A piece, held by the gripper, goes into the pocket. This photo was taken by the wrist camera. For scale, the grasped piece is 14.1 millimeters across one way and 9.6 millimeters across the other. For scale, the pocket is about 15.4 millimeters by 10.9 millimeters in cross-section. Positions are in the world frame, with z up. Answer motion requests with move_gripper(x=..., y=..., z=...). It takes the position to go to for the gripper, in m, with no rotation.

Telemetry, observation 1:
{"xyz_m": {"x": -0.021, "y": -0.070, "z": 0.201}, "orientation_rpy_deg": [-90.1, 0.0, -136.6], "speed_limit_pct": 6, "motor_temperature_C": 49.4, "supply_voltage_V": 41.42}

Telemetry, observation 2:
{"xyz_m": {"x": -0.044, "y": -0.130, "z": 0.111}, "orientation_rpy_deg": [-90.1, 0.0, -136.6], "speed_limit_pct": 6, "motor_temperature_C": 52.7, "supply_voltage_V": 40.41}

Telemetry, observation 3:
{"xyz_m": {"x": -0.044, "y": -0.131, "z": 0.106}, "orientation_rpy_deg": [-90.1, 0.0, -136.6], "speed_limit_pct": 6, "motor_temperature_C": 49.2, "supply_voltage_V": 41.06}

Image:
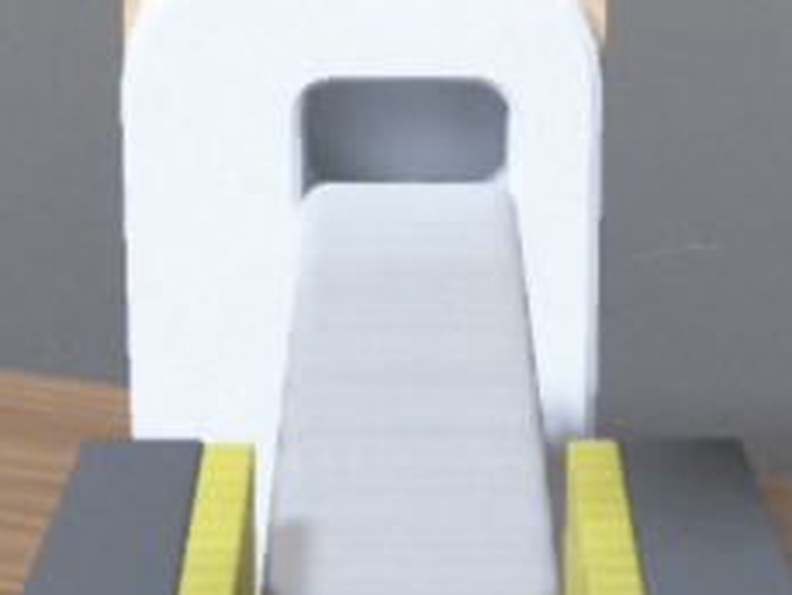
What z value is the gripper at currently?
0.106
